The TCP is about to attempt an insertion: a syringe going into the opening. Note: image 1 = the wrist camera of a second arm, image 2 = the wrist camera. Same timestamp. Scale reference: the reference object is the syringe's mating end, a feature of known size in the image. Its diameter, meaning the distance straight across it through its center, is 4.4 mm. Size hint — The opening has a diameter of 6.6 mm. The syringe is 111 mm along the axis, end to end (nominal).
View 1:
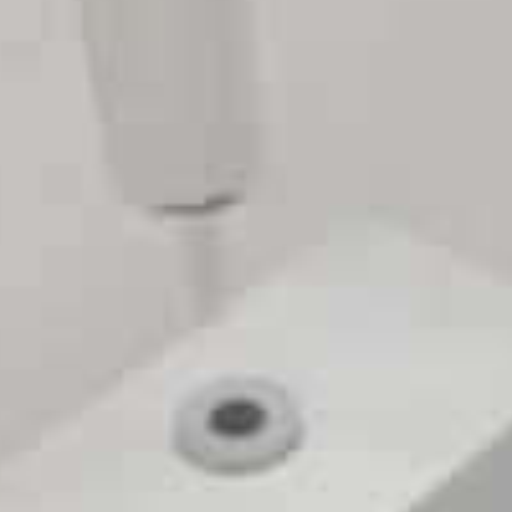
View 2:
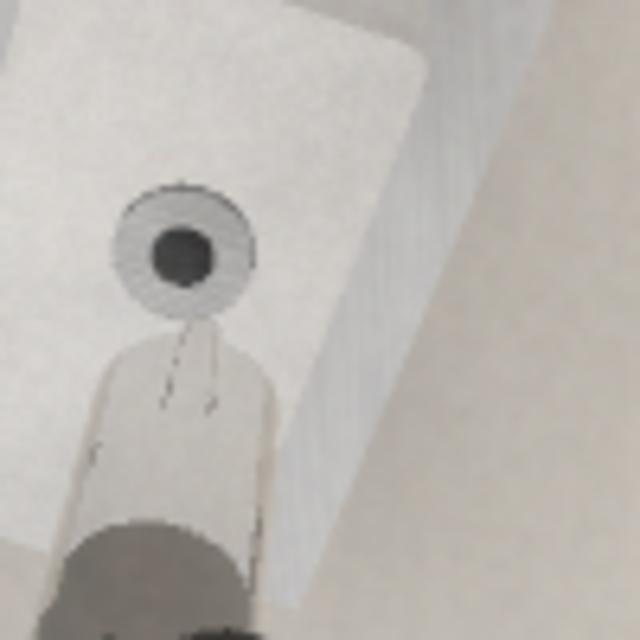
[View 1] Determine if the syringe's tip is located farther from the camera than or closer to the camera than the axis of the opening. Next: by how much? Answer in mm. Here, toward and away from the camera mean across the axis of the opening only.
3.5 mm farther
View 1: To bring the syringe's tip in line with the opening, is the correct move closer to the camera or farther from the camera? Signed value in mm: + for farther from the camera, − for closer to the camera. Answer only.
-3.5
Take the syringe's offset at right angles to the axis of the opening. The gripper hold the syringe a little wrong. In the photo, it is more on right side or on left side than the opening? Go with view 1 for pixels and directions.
Left side
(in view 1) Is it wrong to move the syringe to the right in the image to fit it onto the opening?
No
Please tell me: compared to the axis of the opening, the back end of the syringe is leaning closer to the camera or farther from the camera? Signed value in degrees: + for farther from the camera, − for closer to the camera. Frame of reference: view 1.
-1.3
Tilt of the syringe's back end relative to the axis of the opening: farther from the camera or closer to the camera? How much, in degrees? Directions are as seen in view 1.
1.3 degrees closer
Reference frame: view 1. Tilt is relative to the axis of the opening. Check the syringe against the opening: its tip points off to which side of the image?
Right
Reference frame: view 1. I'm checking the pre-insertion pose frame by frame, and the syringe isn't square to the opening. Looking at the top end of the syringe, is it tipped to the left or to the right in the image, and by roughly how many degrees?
To the left, about 3.5°
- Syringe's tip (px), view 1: (212, 314)
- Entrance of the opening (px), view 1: (237, 418)
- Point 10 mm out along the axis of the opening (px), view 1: (231, 347)
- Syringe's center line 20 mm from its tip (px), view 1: (188, 162)
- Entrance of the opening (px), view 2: (182, 257)
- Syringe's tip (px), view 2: (201, 330)
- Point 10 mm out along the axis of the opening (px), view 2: (169, 299)
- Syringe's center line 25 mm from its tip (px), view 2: (179, 448)
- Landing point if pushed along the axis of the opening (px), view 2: (214, 279)
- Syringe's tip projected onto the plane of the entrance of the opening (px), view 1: (219, 399)
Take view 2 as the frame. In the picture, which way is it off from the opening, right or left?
right
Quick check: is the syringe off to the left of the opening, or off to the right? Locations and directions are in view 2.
It's off to the right.
